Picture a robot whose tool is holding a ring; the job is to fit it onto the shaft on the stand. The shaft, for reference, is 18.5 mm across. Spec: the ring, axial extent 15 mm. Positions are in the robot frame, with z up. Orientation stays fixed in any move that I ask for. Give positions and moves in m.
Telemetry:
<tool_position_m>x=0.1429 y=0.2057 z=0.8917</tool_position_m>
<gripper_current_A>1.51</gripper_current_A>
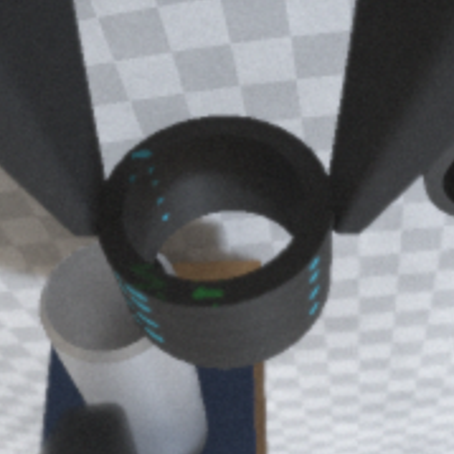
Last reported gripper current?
1.51 A
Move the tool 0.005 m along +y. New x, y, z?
x=0.1429 y=0.2107 z=0.8917
